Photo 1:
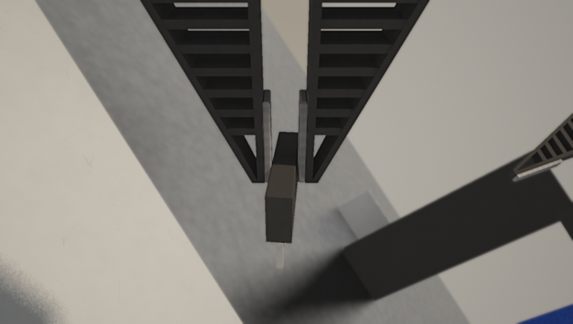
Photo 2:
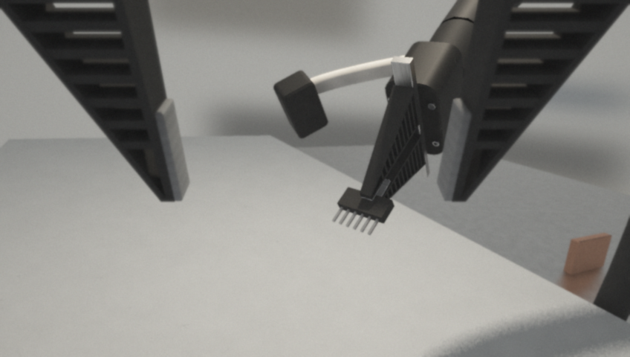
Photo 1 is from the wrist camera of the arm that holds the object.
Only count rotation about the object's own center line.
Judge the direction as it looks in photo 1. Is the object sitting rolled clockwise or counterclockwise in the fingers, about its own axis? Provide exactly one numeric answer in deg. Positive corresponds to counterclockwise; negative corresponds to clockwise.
-5
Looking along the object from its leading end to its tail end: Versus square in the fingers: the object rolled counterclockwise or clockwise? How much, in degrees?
counterclockwise, 5°
